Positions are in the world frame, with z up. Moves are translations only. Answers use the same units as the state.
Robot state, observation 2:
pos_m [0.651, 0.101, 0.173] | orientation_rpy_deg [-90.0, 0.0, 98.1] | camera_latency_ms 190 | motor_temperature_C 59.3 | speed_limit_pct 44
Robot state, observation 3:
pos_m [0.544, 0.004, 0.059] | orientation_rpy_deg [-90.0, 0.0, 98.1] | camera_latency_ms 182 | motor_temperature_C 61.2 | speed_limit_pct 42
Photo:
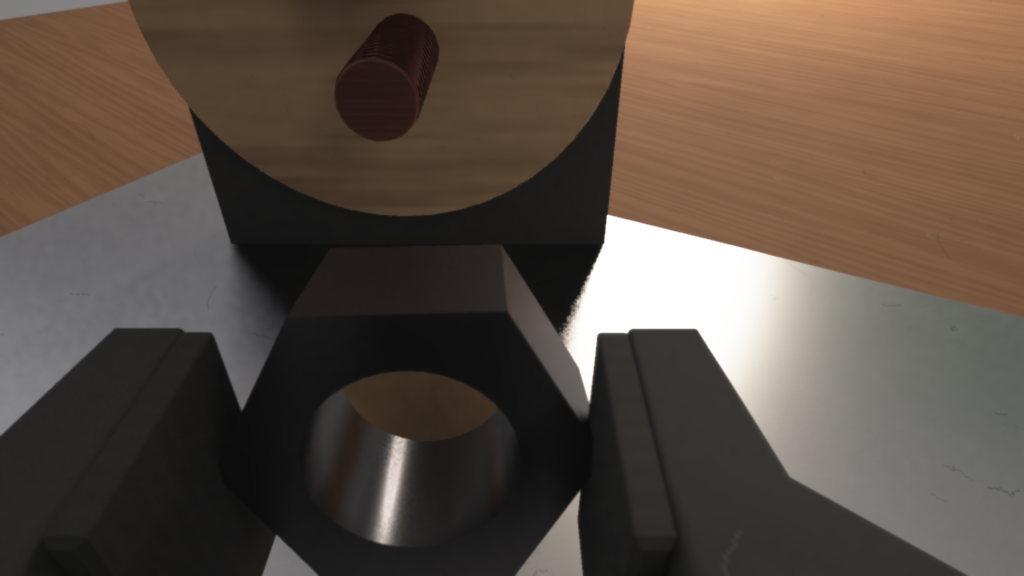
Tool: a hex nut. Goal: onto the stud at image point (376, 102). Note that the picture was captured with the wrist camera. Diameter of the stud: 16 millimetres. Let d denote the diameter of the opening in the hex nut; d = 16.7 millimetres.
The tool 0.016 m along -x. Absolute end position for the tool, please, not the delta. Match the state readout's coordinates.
[0.528, 0.004, 0.059]
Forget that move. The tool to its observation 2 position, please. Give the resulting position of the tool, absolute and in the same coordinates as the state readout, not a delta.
[0.651, 0.101, 0.173]
